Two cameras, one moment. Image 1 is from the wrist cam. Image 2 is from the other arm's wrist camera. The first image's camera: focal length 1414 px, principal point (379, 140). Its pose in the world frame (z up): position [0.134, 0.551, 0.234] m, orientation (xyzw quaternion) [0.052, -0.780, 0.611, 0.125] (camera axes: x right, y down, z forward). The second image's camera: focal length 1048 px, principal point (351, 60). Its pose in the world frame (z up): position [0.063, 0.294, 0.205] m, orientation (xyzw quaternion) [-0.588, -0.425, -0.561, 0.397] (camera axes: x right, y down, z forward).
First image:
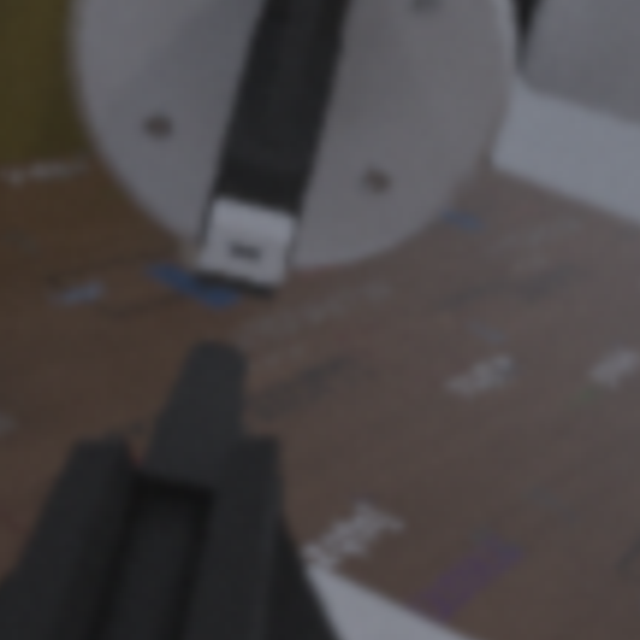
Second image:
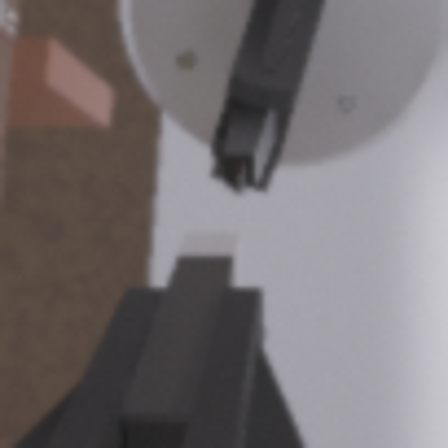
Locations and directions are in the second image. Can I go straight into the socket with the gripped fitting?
Yes. It's lined up and straight, so push it straight in.

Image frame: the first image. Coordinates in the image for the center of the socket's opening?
(244, 253)

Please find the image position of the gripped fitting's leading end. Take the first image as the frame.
(221, 346)

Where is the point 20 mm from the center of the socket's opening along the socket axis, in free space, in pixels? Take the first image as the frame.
(226, 325)

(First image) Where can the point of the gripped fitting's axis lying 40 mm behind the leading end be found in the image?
(156, 595)

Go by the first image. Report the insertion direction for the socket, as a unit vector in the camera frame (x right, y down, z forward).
[0.00, -0.28, 0.96]

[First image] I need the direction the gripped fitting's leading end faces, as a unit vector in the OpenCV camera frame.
[0.00, -0.28, 0.96]

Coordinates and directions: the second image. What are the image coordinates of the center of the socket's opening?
(214, 266)

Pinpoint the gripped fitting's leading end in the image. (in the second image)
(236, 186)

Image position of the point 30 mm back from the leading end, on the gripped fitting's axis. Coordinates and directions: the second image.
(255, 118)

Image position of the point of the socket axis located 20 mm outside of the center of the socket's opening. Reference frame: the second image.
(233, 199)

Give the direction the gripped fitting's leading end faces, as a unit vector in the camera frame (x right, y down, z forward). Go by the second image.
[0.00, 0.26, -0.96]

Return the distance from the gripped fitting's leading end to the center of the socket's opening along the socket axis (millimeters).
25 mm

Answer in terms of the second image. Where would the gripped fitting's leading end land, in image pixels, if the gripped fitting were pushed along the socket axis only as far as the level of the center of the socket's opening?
(213, 266)

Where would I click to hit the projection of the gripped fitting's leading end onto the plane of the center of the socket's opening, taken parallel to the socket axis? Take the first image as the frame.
(244, 253)
